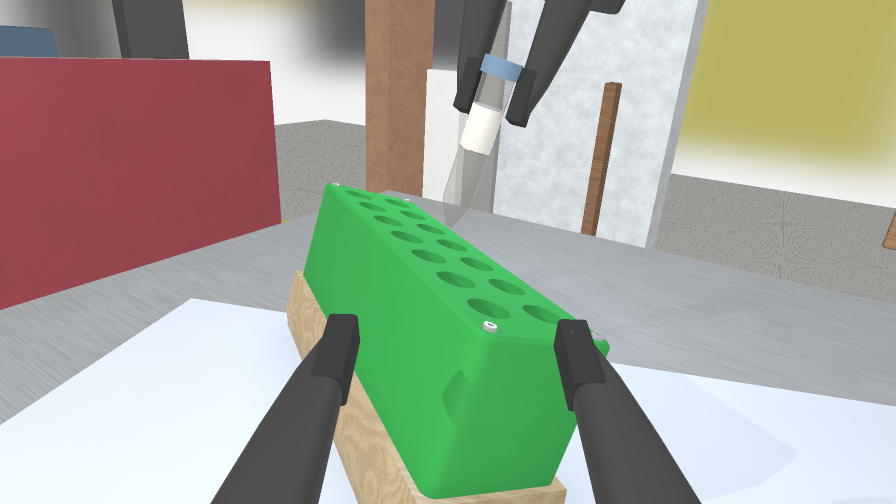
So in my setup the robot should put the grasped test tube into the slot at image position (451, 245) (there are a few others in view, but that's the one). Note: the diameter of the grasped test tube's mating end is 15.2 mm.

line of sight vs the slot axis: 77 degrees
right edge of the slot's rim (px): x=467, y=250
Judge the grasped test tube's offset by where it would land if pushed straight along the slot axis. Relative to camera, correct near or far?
Near
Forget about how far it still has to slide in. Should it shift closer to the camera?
Yes
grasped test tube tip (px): x=448, y=225
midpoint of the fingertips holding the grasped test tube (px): x=489, y=116
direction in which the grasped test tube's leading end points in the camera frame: [-0.30, 0.87, 0.39]
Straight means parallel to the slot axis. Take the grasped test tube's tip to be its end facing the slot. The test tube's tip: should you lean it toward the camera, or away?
toward
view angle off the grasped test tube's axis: 70 degrees
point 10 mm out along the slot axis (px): x=458, y=226
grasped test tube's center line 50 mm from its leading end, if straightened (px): x=480, y=129
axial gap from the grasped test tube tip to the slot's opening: 7.4 mm
